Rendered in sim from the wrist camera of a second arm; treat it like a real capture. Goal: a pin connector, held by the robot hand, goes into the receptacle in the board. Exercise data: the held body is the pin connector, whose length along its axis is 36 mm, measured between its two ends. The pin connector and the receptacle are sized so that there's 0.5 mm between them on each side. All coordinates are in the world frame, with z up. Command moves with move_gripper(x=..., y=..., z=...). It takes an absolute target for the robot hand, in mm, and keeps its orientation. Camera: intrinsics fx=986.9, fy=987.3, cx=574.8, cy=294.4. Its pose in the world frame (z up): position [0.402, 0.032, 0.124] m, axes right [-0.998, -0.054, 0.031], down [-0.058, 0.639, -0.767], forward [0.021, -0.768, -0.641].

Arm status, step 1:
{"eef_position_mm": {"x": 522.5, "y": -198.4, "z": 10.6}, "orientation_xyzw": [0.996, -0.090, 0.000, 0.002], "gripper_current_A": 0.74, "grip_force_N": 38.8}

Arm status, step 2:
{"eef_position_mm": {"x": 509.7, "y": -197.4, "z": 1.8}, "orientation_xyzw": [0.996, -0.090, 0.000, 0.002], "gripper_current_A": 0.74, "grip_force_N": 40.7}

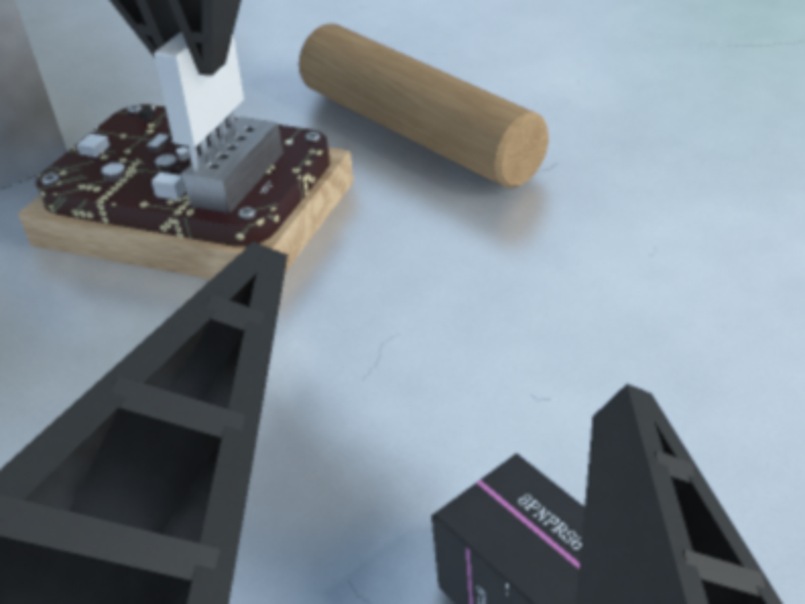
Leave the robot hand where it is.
move_gripper(x=509.7, y=-197.4, z=1.8)
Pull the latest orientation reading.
[0.996, -0.090, 0.000, 0.002]
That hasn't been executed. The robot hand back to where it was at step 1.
move_gripper(x=522.5, y=-198.4, z=10.6)
